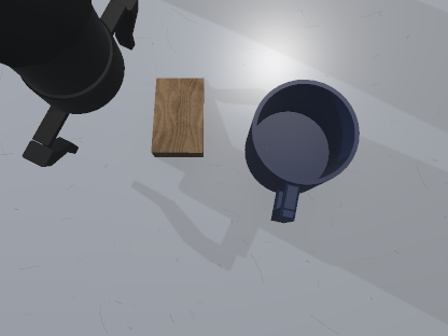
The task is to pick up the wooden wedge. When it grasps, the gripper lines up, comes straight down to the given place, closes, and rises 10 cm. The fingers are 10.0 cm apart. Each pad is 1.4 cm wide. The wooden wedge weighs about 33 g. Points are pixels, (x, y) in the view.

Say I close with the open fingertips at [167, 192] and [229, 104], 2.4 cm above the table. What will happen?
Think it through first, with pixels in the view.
Way in: clear.
The fingers overlap it by 0.2 cm from their tips.
They meet a corner or a slope.
That's too steep for friction to hold.
Answer: It slips out of the fingers as they lift.
